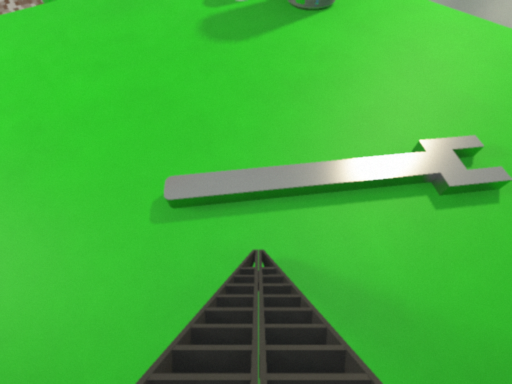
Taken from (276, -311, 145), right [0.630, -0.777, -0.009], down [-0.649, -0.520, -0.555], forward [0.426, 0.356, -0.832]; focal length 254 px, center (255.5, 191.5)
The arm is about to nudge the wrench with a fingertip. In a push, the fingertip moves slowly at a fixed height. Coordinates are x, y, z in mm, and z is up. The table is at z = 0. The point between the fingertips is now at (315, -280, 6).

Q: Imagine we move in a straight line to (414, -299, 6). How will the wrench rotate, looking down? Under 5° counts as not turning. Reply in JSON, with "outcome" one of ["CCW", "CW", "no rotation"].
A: {"outcome": "no rotation"}
